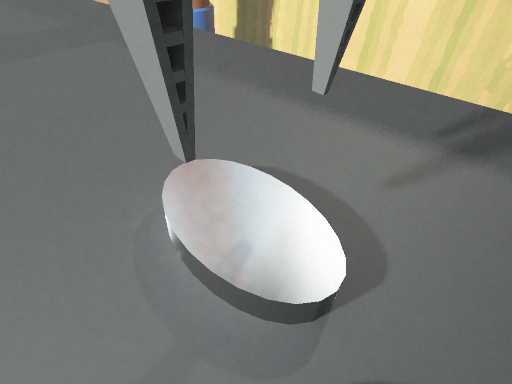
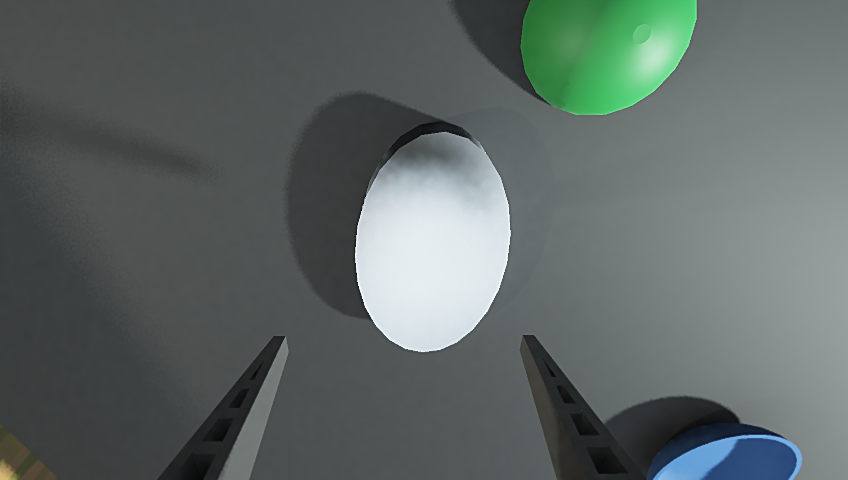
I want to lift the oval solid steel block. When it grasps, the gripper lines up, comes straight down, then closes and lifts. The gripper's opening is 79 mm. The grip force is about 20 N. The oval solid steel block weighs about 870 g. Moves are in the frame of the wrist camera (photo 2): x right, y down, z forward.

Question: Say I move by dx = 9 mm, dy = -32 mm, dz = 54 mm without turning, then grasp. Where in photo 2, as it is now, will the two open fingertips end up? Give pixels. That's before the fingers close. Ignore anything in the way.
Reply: (346, 244) and (511, 245)

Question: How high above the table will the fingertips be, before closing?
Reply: 6 mm

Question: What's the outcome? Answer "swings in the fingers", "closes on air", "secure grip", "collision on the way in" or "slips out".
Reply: secure grip

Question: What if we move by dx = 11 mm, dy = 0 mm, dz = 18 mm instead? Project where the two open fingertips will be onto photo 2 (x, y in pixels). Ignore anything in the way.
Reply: (332, 331) and (537, 330)

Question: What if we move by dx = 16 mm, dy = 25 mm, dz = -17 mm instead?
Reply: (320, 446) and (588, 441)

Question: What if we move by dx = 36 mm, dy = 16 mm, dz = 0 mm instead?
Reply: (395, 390) and (626, 388)

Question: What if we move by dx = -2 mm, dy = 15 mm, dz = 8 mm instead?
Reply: (290, 381) and (510, 379)
